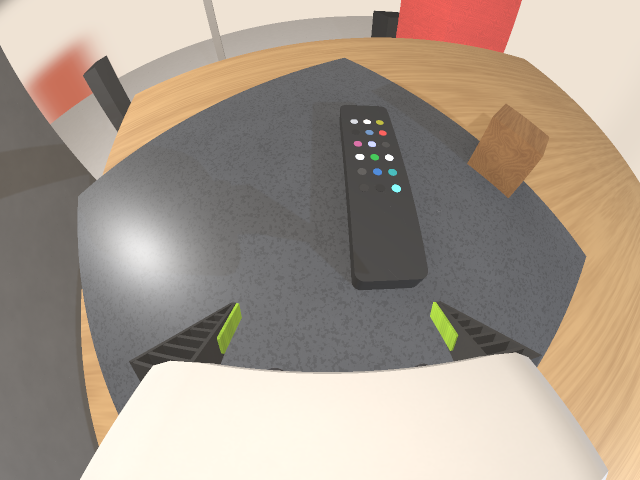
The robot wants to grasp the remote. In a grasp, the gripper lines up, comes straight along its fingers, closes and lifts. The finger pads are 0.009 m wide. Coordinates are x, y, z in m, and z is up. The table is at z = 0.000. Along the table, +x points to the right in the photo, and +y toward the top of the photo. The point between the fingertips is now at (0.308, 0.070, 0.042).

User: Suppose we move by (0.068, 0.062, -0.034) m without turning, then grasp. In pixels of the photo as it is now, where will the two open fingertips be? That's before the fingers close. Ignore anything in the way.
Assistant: (362, 231) and (477, 232)

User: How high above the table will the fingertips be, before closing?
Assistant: 0.008 m

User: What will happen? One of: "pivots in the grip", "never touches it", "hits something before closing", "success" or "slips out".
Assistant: hits something before closing
